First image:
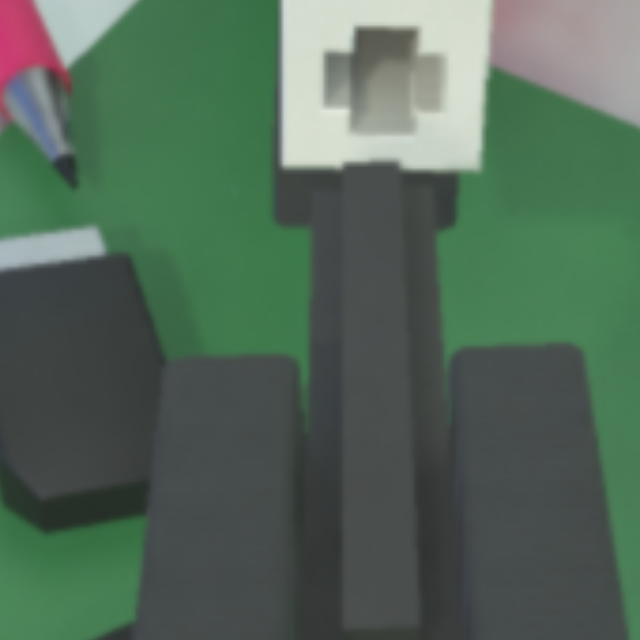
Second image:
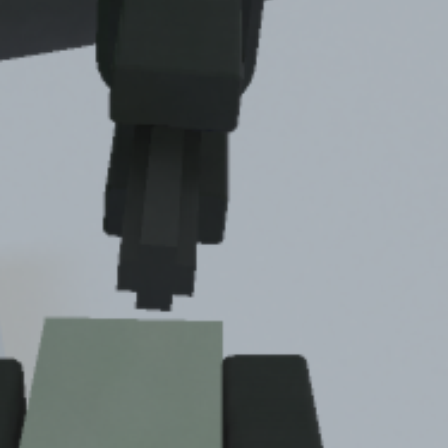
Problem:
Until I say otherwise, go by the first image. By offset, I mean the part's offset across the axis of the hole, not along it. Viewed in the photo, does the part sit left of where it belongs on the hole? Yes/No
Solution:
Yes
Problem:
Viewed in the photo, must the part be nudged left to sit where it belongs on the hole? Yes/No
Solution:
No
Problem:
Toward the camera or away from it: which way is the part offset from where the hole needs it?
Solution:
Toward
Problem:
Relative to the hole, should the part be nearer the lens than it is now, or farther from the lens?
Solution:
Farther
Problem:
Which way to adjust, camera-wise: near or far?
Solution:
Far.
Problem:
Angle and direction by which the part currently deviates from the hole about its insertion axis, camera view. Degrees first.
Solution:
4° counterclockwise
